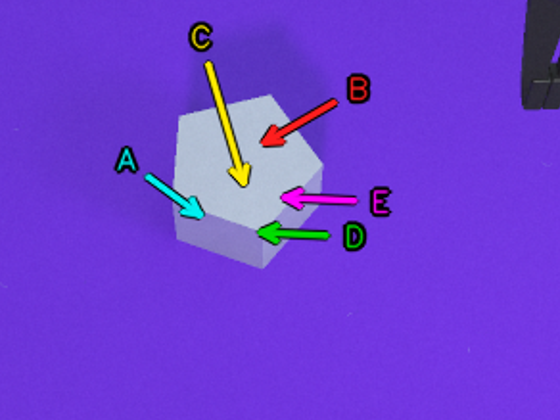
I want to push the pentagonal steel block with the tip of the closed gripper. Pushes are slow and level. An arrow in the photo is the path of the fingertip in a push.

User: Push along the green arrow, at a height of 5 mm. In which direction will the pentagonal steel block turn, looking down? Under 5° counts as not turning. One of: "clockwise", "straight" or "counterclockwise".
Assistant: clockwise
